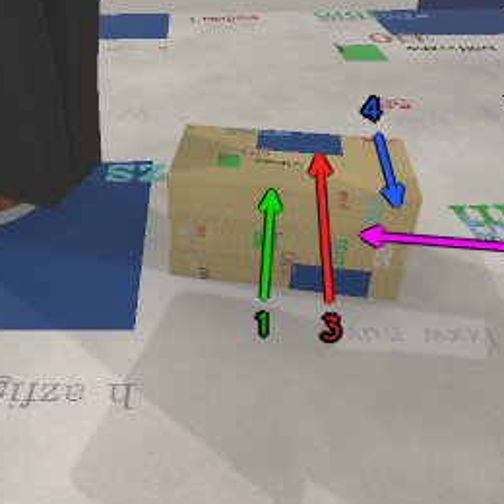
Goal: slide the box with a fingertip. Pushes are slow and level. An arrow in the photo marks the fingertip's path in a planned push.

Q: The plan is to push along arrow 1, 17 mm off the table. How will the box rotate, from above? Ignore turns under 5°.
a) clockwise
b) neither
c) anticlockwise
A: a
